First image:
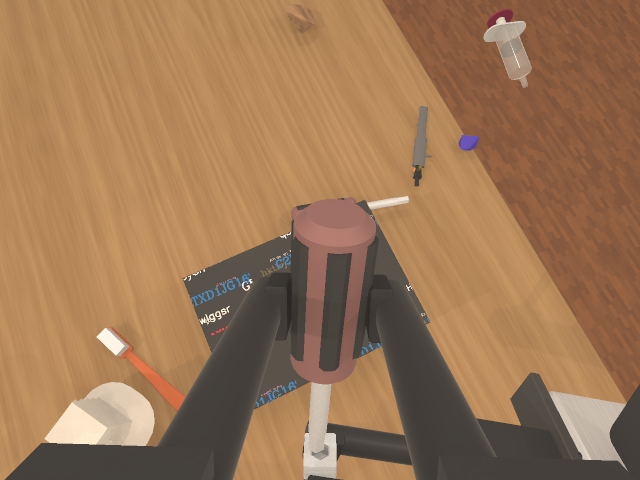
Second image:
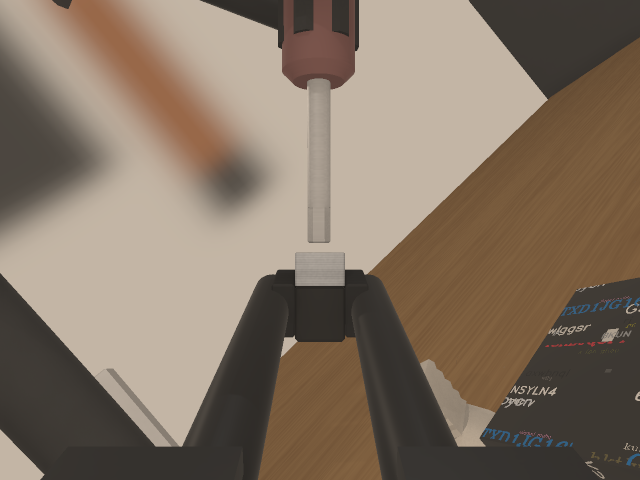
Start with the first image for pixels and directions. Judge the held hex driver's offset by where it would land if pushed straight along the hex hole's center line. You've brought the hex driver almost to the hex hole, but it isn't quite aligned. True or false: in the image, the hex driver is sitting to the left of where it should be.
True

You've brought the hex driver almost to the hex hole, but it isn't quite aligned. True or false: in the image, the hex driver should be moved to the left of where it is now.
False

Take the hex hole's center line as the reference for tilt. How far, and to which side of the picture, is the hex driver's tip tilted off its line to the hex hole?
3° to the left

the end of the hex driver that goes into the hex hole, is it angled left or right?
left
